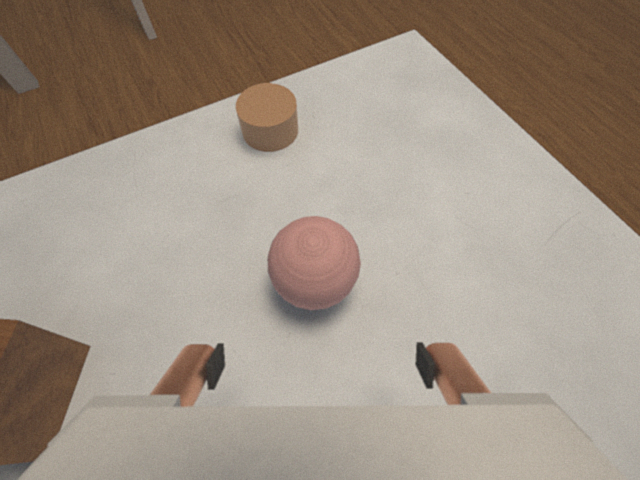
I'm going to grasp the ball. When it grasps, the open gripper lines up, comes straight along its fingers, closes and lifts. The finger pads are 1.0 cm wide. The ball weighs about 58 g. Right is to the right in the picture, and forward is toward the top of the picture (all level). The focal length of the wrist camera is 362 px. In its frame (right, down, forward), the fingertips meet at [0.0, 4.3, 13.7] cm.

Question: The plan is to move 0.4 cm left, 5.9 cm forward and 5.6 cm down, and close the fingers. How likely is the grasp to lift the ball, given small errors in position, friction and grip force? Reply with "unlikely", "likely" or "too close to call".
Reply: too close to call

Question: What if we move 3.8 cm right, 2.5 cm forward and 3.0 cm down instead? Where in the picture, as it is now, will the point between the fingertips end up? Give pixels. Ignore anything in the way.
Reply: [399, 312]

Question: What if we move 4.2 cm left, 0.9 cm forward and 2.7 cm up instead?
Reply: [189, 310]

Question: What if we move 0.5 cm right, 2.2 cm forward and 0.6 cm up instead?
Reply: [332, 292]

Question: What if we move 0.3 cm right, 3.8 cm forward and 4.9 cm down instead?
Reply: [326, 298]
